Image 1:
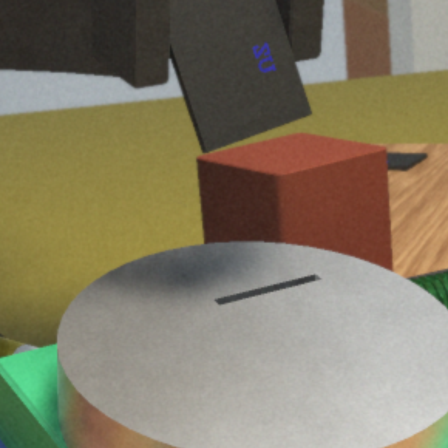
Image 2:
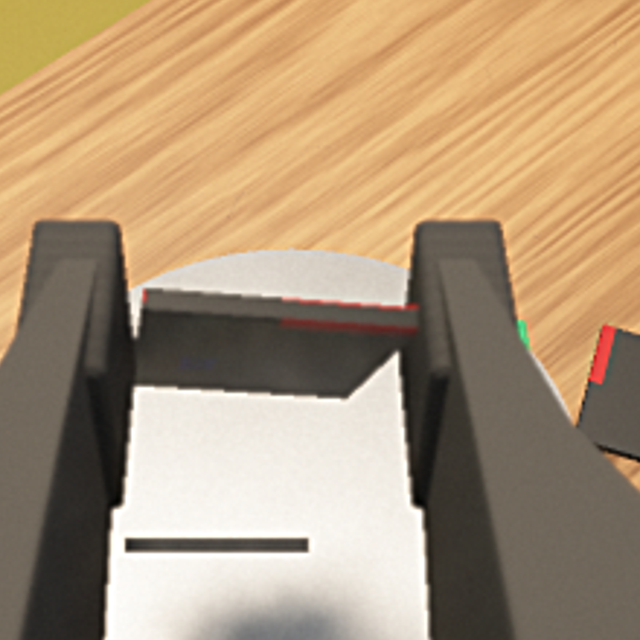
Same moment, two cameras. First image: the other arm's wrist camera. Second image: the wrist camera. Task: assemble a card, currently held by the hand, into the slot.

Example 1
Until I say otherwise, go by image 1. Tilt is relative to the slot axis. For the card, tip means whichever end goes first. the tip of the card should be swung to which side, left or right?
left
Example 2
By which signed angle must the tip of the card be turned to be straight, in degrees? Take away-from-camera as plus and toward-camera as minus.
+20°
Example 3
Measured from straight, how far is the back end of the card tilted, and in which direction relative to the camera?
20°, away from the camera
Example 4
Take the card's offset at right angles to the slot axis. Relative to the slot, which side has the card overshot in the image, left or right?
Left
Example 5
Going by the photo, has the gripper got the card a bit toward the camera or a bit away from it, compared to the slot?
A bit toward the camera, 0.6 mm.
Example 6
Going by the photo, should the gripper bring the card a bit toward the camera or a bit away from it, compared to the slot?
A bit away from the camera, 0.6 mm.
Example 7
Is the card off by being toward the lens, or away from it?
Toward the lens, 0.6 mm.
